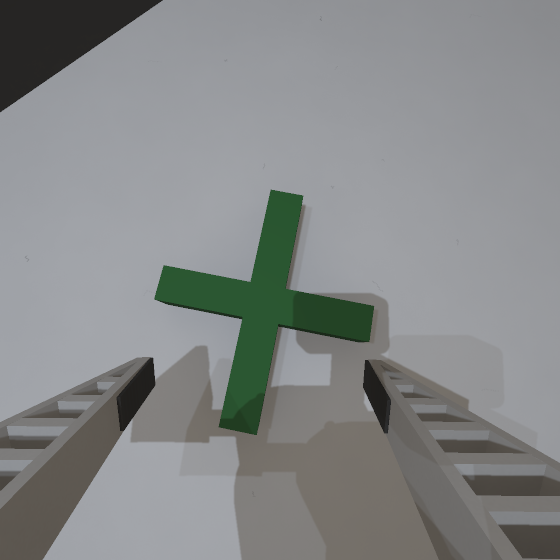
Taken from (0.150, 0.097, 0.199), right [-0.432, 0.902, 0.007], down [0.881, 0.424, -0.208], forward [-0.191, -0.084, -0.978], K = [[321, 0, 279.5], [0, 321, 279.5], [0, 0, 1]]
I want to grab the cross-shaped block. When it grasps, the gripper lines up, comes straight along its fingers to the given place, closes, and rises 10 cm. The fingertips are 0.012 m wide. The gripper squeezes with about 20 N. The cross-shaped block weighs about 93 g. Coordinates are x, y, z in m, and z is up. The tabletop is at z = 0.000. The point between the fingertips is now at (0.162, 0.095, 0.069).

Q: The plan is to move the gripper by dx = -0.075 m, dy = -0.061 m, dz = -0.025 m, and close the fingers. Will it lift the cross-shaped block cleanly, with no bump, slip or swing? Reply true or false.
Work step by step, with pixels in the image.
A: Open fingertips: (142, 181) and (297, 183)
Their height above the table: 0.044 m
Way in: clear.
Between the pads: nothing. They close 0.022 m short of it.
Answer: false

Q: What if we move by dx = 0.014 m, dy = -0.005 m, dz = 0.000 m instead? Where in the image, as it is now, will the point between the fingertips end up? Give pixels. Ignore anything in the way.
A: (230, 402)

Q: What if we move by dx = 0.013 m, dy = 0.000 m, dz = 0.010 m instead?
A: (241, 409)

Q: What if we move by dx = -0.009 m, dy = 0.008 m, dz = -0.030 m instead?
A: (286, 358)

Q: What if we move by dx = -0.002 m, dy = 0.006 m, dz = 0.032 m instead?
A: (273, 383)
